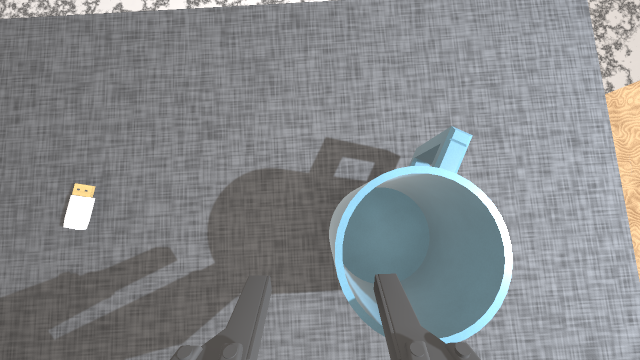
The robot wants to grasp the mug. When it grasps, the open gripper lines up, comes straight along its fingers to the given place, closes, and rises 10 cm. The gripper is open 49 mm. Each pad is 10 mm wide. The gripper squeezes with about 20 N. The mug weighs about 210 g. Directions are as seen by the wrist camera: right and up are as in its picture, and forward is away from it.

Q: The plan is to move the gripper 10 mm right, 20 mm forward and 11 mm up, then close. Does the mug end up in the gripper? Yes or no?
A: Yes

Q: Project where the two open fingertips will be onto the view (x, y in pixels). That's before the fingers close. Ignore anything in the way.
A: [295, 248] and [384, 247]

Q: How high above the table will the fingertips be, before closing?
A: 58 mm

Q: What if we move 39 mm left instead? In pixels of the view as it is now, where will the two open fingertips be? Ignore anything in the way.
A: [188, 282] and [291, 281]

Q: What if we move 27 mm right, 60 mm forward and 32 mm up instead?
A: [324, 203] and [393, 202]
